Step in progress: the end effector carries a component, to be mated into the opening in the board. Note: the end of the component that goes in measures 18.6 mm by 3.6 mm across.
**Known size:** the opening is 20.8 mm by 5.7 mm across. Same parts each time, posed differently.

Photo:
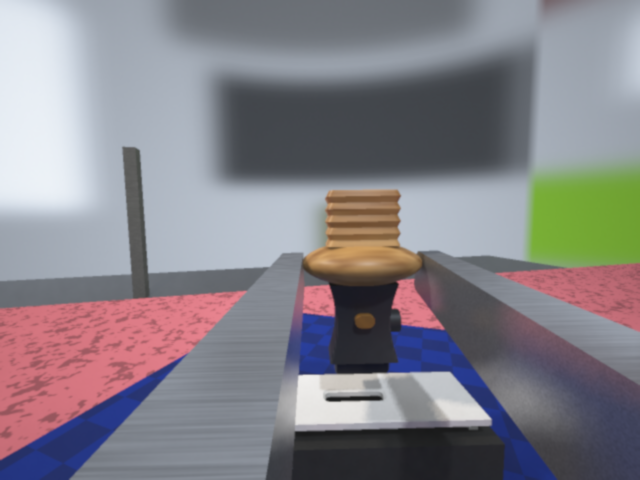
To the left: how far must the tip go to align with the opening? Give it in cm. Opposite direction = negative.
0.25

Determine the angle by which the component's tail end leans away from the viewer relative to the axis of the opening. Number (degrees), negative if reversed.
0

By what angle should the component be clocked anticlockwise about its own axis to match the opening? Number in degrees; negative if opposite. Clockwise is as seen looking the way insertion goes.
0
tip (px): (361, 371)
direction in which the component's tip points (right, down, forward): [0.02, 1.00, 0.09]

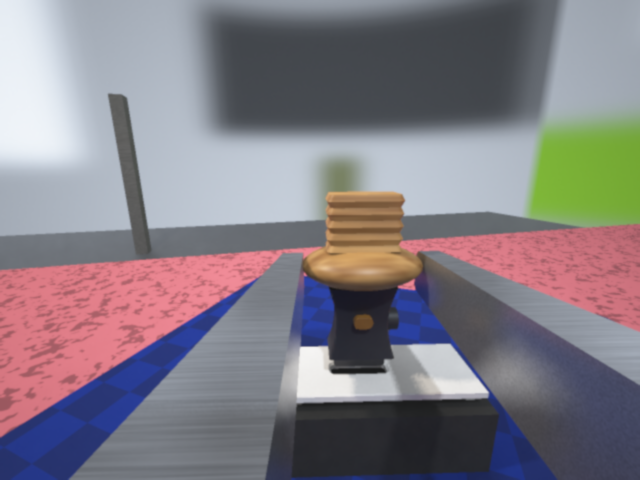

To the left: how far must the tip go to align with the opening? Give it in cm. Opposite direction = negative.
0.00

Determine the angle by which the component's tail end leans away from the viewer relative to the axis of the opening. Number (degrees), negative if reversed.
0

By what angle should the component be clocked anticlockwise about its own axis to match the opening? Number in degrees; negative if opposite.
0
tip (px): (358, 363)
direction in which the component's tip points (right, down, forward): [0.01, 0.97, 0.25]

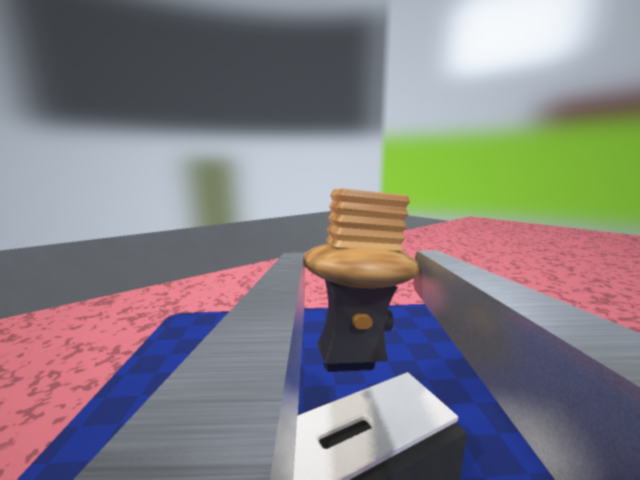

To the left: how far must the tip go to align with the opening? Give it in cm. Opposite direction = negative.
0.08

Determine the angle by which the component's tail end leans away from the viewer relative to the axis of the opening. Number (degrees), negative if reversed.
7

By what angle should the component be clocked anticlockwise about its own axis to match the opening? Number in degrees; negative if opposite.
14
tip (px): (349, 368)
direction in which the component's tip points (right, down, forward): [-0.09, 0.99, 0.14]

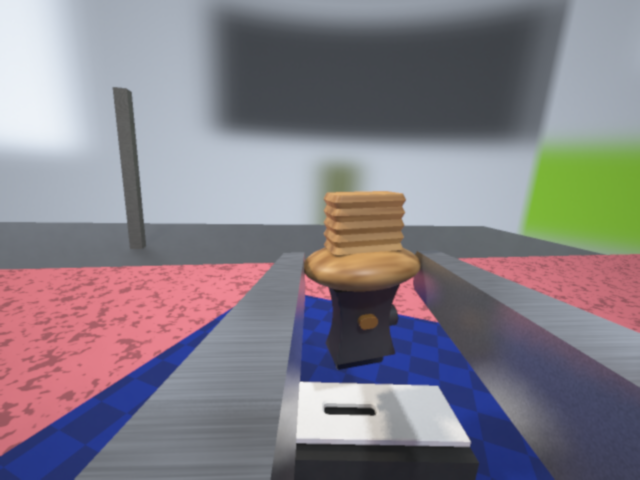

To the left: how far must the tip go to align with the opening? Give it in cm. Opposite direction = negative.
0.17

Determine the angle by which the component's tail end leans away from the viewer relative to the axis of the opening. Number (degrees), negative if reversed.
-1

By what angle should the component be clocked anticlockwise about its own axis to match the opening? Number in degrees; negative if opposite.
-13
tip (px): (358, 363)
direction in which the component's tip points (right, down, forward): [0.01, 0.97, 0.25]

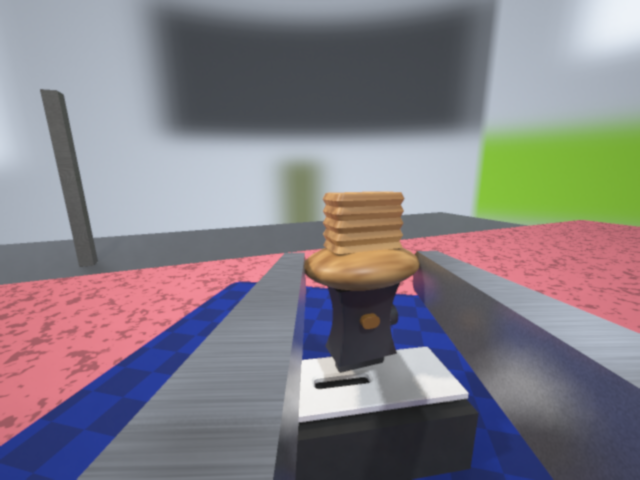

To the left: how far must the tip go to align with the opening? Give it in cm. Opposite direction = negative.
0.64

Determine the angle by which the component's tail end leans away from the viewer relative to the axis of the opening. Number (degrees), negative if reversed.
1

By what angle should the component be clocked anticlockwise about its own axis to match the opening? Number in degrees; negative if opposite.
-9
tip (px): (360, 365)
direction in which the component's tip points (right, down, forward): [0.02, 0.98, 0.21]

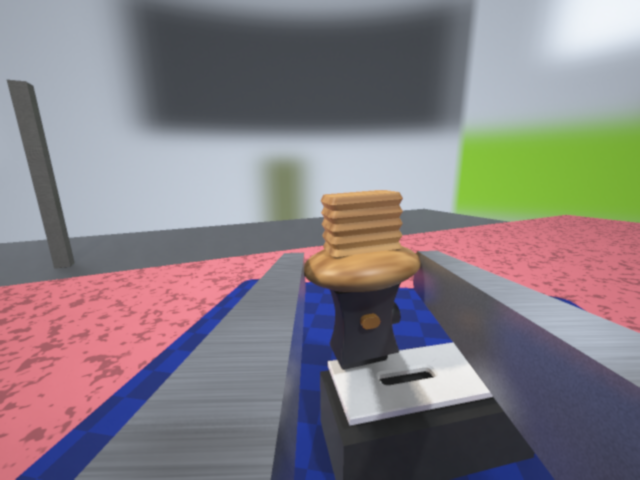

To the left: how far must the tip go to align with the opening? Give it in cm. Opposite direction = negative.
-1.57

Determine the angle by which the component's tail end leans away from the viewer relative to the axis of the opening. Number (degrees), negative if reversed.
-1

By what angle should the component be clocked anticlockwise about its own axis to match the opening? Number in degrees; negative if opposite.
-2
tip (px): (363, 362)
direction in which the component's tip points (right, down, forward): [0.06, 0.96, 0.26]

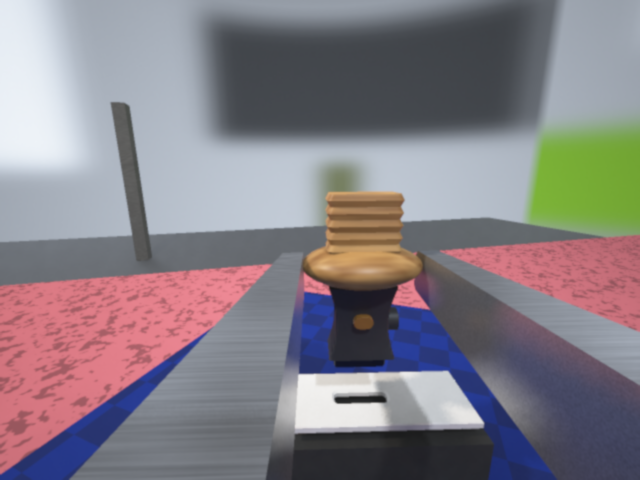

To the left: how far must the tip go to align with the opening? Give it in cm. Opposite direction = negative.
-0.10

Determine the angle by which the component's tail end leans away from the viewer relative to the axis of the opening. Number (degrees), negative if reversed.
0

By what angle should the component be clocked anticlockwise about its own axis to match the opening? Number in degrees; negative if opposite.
0
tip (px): (358, 364)
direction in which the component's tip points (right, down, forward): [0.01, 0.97, 0.23]

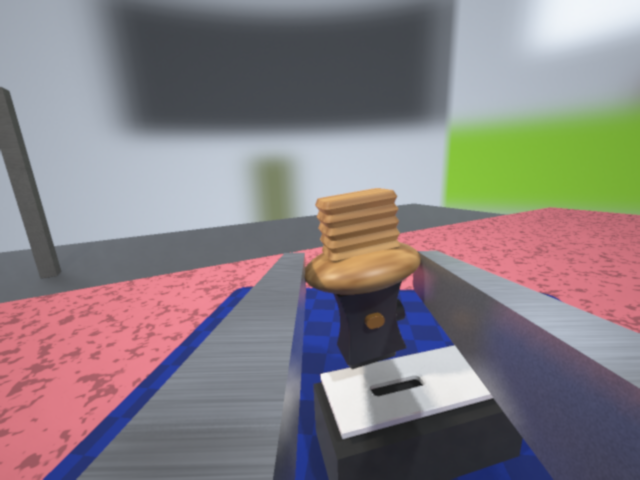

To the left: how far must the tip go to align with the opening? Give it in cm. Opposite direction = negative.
-0.93

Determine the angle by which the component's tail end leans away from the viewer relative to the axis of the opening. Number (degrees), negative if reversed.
-3

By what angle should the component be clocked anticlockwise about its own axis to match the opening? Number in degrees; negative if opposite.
0
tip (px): (372, 360)
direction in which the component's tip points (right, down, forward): [0.14, 0.95, 0.28]
